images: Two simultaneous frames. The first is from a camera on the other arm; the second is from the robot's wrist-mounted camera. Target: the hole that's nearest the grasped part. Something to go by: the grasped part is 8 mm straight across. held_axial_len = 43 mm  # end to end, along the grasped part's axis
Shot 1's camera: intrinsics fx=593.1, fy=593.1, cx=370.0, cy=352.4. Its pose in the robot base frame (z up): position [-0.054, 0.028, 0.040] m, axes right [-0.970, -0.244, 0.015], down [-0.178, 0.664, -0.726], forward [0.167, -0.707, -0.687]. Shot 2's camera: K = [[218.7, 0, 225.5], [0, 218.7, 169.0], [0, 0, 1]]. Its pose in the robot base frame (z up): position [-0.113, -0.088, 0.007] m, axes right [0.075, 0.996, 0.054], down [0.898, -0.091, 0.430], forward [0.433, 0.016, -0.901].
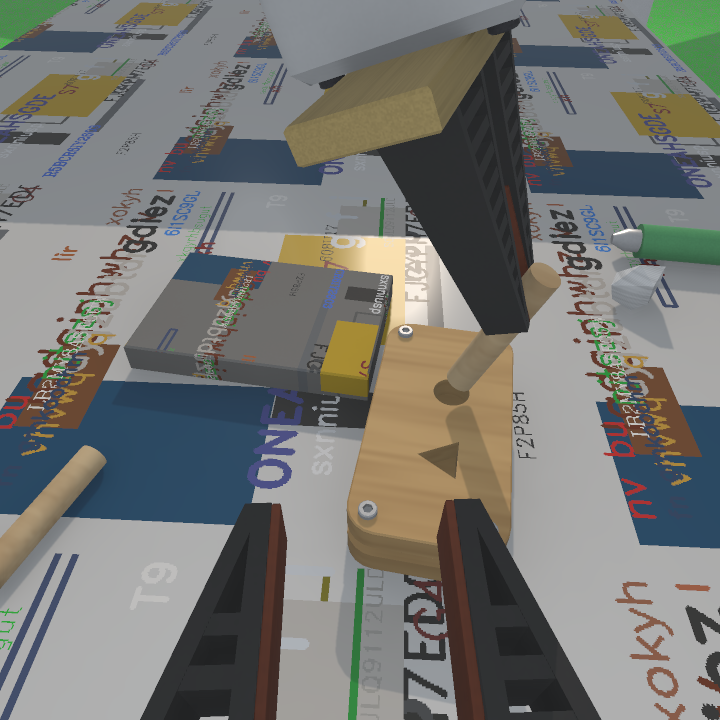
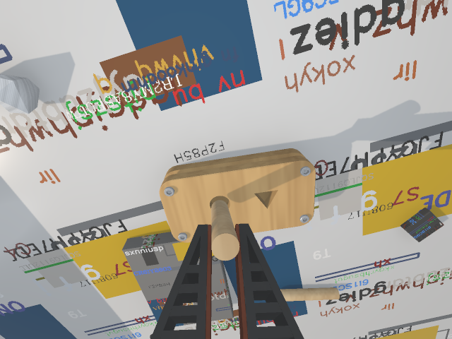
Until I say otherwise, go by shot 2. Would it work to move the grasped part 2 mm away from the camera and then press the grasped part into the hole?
Not yet. Swing the grasped part's tail end 21° away from the camera, pivoting on its tip. Then make that move, and guide it straight in.
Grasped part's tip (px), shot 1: [459, 379]
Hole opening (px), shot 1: [451, 392]
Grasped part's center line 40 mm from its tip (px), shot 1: [538, 283]
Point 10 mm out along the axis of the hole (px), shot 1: [455, 367]
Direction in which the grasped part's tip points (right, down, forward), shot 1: [-0.35, 0.59, 0.73]
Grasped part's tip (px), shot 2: [219, 208]
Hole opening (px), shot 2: [219, 204]
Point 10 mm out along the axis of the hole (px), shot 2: [220, 216]
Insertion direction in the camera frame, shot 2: [-0.05, -0.43, 0.90]
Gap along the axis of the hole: 6 mm
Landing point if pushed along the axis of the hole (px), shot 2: [219, 201]
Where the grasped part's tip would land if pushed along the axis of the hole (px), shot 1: [457, 392]
